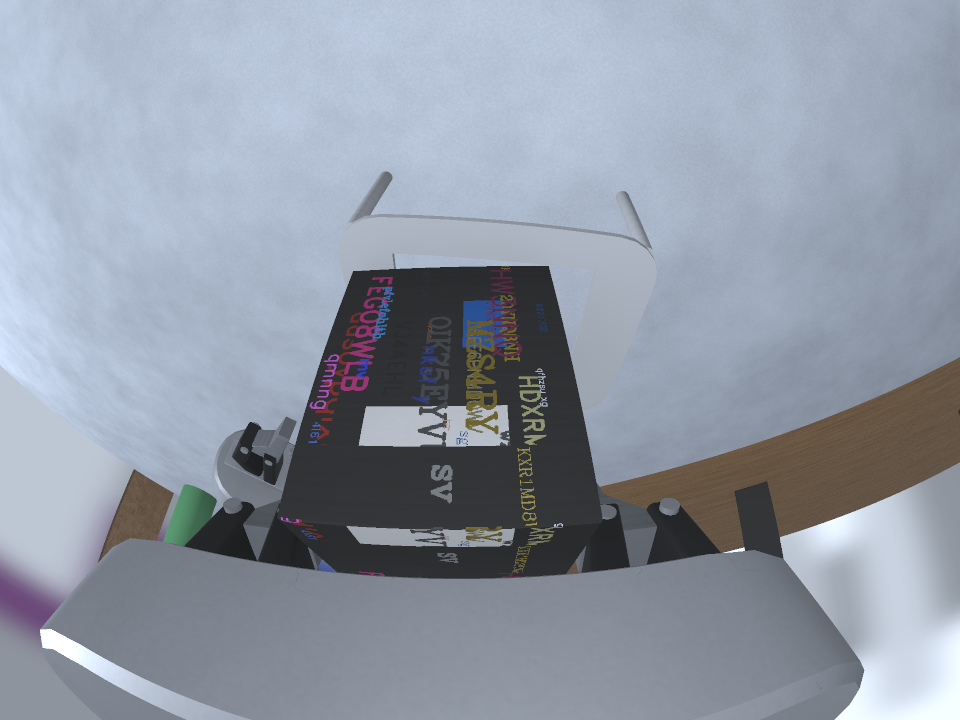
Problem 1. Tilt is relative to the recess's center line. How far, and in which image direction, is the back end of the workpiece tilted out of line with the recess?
5.4° to the right
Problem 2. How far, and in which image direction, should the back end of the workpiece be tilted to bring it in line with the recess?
5.4° to the left
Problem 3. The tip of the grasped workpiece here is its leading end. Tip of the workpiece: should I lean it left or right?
Right.
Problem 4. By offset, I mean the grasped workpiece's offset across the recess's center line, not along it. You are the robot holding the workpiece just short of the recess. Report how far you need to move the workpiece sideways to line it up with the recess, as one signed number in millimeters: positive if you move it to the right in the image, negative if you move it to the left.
+11.3 mm
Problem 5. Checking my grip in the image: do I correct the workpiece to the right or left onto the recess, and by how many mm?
Right, 11.3 mm
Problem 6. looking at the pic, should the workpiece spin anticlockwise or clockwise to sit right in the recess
clockwise
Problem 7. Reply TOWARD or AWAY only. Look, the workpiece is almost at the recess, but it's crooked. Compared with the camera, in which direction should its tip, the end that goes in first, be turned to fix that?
TOWARD
